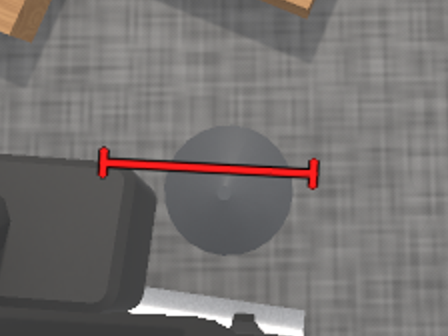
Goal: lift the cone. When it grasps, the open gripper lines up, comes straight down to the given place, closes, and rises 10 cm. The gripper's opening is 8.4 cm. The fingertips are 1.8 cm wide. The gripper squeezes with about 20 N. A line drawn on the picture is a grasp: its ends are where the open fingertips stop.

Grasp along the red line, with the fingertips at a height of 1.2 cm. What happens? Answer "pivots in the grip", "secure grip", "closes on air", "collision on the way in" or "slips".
slips
